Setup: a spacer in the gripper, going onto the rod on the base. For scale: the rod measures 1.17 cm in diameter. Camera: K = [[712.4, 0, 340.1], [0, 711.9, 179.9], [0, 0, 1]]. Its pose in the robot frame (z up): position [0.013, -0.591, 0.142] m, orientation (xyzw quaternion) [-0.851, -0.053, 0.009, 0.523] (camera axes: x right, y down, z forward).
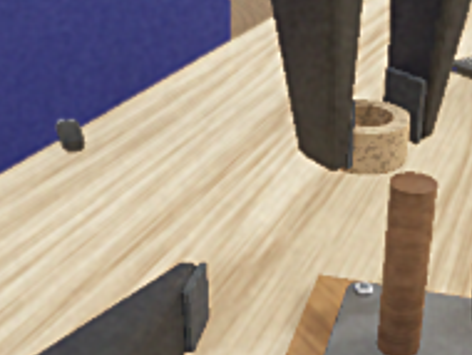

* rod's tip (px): [413, 182]
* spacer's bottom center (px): [363, 156]
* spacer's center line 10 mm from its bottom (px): [366, 119]
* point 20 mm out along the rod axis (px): [421, 104]
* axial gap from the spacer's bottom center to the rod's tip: 1.9 mm
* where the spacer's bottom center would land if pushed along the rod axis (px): [363, 162]
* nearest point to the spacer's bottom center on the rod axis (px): [414, 175]
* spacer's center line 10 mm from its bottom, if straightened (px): [365, 119]

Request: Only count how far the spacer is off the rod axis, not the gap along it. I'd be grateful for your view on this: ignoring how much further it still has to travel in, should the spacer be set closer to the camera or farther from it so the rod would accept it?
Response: closer

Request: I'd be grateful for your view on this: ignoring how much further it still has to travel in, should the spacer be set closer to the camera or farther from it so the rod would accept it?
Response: closer

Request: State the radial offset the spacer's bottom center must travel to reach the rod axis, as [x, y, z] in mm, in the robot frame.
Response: [12.9, -8.8, 0.0]

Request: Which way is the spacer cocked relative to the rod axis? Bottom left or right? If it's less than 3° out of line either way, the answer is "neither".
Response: neither

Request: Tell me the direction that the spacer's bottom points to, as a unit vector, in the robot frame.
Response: [-0.01, 0.01, -1.00]

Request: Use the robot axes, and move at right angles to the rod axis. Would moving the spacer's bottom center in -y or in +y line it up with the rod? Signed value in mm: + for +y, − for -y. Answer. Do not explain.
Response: -8.8

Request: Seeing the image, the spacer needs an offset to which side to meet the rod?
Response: The right

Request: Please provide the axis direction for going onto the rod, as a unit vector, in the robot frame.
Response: [0.00, 0.00, -1.00]

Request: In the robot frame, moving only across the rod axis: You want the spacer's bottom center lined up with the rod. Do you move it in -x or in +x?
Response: +x
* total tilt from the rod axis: 0.7°
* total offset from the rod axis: 15.6 mm
